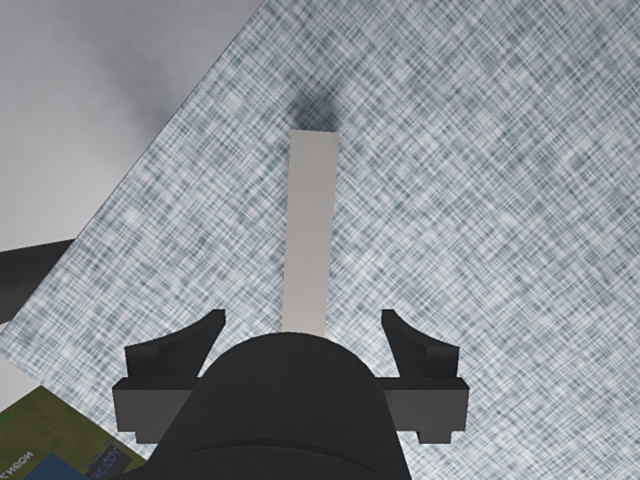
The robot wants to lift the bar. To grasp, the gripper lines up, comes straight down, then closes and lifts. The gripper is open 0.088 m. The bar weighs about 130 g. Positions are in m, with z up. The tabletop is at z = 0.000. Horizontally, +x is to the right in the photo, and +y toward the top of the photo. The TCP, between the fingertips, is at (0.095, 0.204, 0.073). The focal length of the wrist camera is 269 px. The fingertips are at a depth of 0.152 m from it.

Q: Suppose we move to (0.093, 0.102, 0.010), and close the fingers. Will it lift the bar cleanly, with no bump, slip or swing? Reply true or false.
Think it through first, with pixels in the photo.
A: Open fingertips: (254, 394) and (357, 394)
Their height above the table: 0.010 m
Way in: clear.
The fingers overlap it by 0.011 m from their tips.
Width at the pads: 0.033 m
Once gripped, the pads press on it head-on.
Weight: about 130 g
Center of mass: (306, 275), 0.105 m horizontally from the middle of where it's gripped
The pads can hold that.
Answer: true
